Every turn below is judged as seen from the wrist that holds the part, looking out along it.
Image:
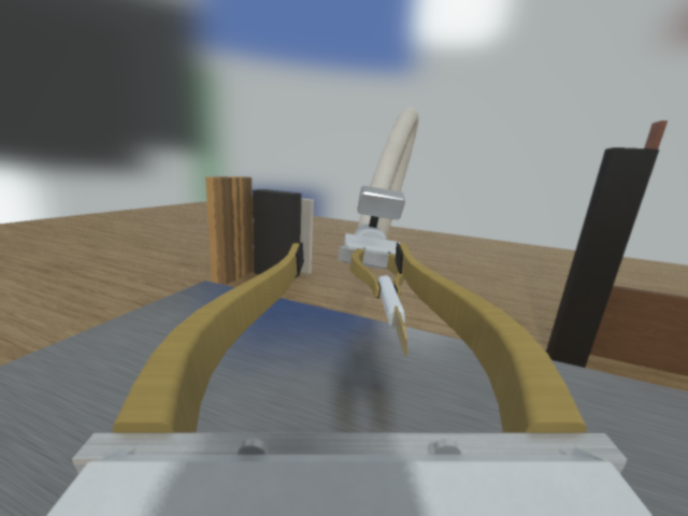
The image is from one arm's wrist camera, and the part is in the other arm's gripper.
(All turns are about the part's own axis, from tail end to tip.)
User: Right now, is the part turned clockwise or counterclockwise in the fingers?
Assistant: Clockwise
